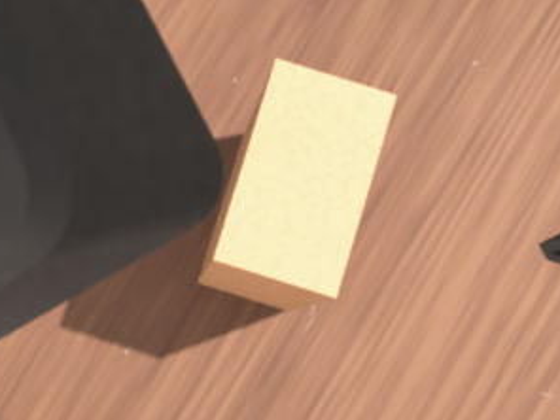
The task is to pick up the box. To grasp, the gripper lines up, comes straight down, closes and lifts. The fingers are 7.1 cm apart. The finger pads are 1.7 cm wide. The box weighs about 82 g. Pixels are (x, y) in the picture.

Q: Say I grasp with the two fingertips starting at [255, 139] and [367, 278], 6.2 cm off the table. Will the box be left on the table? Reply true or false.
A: true
